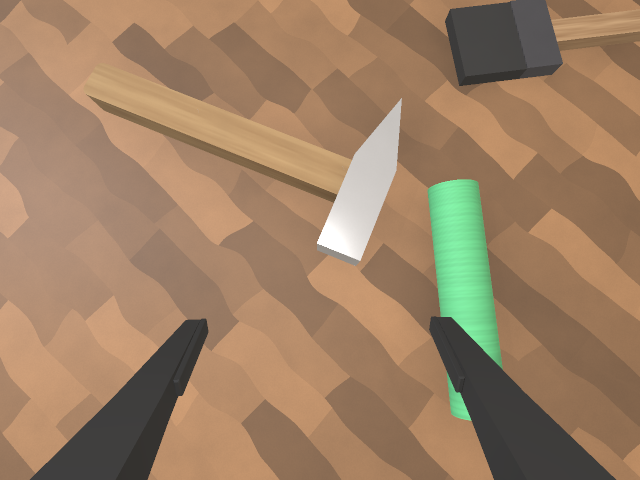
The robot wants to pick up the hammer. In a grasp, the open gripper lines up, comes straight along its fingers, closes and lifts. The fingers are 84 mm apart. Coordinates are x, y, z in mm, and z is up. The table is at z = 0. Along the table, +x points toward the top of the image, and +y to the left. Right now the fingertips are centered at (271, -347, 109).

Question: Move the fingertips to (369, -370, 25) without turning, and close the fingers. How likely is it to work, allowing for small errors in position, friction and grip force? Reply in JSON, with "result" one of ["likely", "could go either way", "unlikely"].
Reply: {"result": "could go either way"}

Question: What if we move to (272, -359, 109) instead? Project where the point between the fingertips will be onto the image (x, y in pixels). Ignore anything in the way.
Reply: (349, 319)

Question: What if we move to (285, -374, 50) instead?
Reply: (368, 292)

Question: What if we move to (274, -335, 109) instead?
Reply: (286, 314)

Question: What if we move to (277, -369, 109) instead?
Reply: (376, 306)
